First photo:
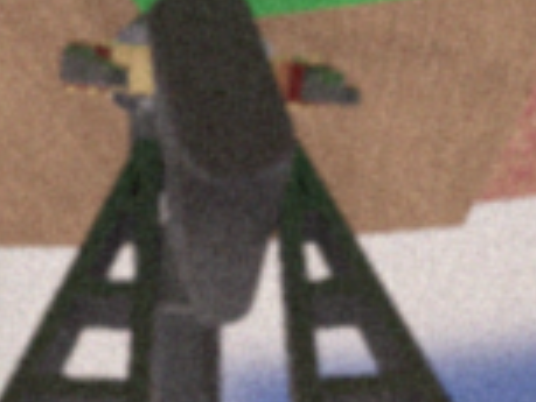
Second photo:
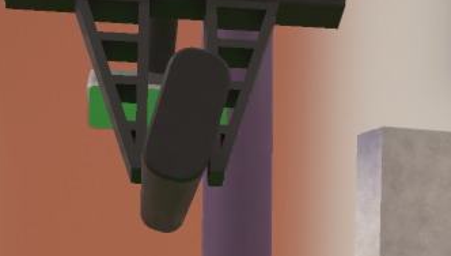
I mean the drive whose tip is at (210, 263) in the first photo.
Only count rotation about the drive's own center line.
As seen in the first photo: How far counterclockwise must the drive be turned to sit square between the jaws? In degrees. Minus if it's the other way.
-15
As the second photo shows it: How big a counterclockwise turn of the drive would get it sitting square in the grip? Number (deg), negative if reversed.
15
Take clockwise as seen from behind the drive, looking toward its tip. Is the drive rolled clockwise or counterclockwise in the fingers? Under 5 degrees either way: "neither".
Counterclockwise
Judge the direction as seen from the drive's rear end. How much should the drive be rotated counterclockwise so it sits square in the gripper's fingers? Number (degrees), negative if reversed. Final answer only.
-15
